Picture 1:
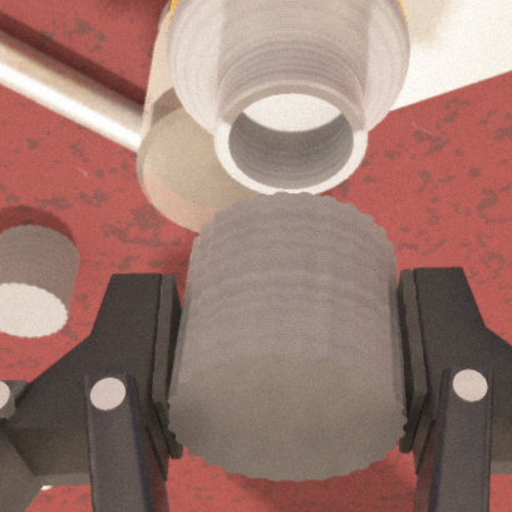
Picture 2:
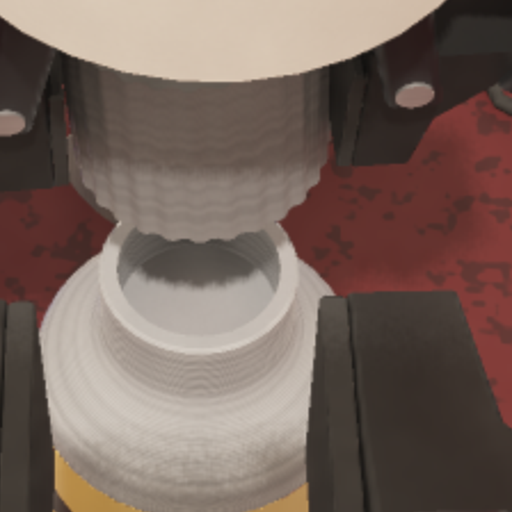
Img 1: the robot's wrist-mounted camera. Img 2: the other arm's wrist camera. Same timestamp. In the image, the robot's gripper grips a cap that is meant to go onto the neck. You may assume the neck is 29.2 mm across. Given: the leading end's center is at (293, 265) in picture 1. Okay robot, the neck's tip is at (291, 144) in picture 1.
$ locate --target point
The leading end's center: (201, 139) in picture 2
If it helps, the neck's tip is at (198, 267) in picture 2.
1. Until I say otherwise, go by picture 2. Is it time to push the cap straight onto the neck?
Not yet. Swing the cap's tail end 3 deg right, pivoting on its leading end. Then slide it straight on.
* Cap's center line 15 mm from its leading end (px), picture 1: (290, 338)
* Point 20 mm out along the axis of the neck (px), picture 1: (293, 220)
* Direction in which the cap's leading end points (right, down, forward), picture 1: [0.02, -0.72, 0.69]
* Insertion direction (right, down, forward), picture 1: [-0.03, -0.73, 0.68]
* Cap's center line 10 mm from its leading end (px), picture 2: (198, 90)
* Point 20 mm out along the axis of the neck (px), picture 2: (200, 184)
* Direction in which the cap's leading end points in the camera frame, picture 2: [0.03, 0.60, 0.80]
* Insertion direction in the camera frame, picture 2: [-0.03, 0.59, 0.81]
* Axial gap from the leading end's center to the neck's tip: 30.3 mm
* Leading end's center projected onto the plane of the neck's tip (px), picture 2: (198, 268)
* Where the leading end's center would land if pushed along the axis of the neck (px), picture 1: (290, 144)
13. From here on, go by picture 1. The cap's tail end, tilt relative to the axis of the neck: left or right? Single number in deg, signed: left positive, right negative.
3
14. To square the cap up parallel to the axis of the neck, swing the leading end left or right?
Left
